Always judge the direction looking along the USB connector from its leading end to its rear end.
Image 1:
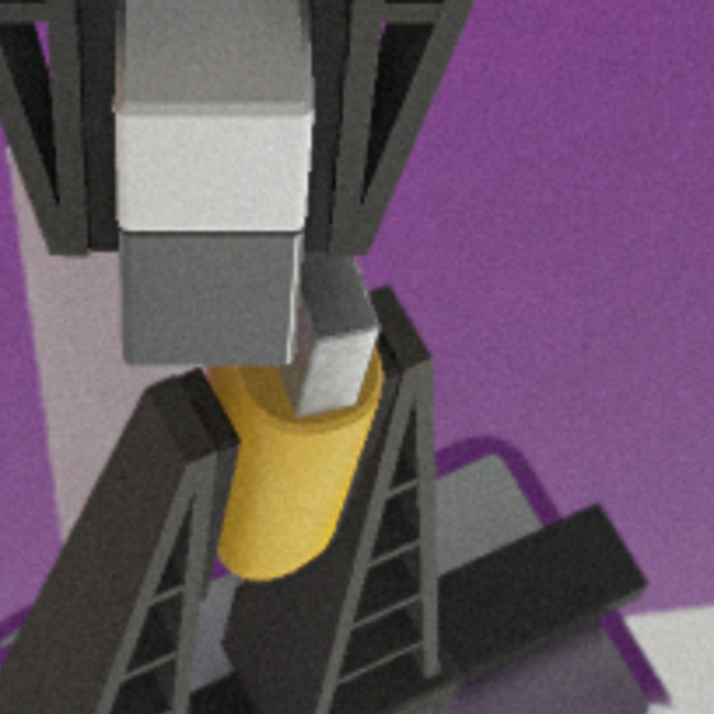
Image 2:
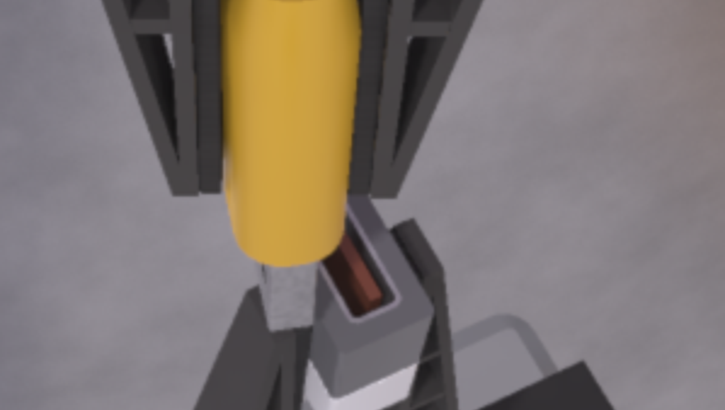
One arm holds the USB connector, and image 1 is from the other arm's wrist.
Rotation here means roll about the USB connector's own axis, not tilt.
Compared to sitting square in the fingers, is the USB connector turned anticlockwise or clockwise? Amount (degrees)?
11 degrees clockwise
